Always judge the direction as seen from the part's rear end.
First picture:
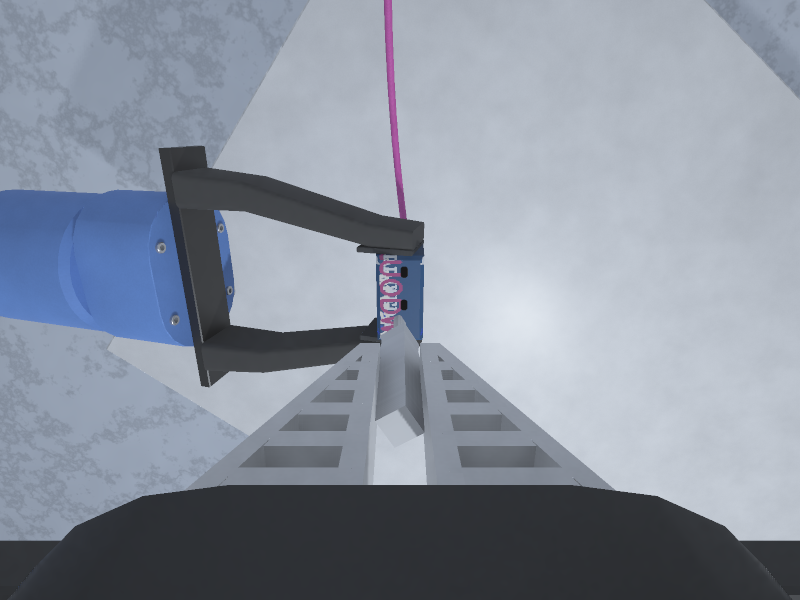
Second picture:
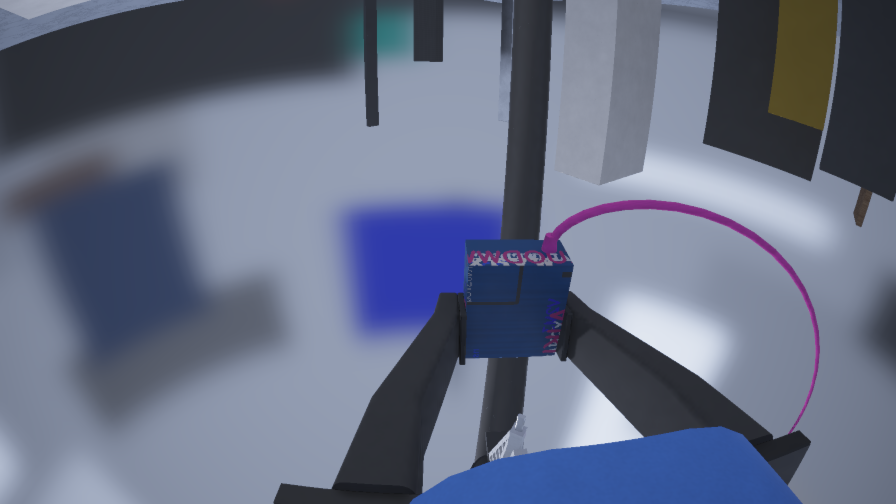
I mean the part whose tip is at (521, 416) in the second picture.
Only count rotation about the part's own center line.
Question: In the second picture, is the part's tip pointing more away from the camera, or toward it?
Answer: Toward

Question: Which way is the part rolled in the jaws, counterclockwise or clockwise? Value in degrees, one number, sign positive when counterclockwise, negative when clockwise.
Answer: 31
